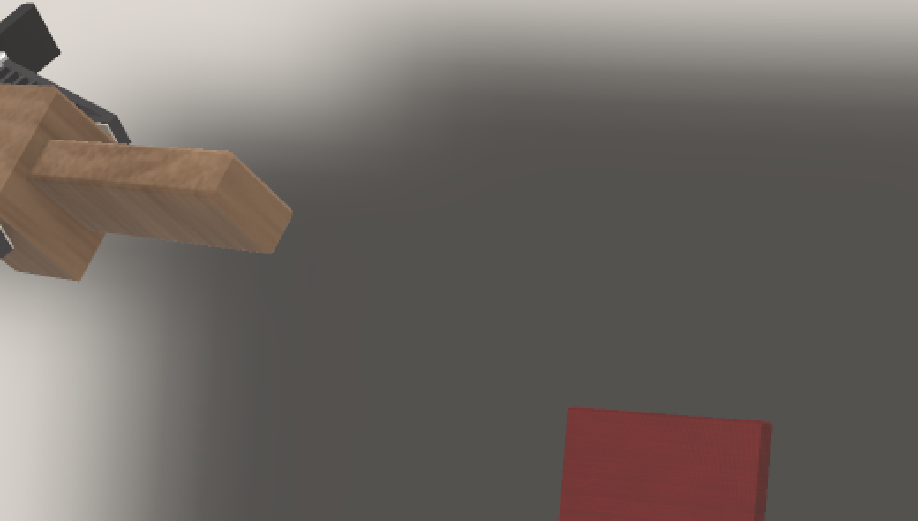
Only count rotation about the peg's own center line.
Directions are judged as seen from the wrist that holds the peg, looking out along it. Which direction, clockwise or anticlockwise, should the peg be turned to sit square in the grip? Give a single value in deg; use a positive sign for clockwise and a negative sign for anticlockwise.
-20
